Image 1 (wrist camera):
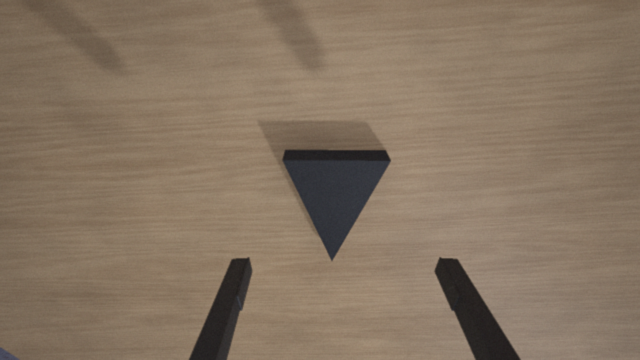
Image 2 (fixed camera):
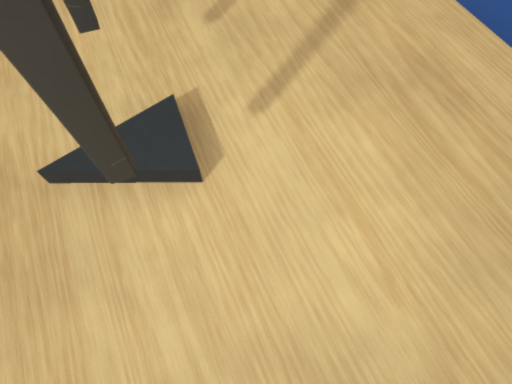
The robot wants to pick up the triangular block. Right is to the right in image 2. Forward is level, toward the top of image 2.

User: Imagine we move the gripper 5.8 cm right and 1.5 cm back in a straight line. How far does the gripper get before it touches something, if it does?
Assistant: All the way
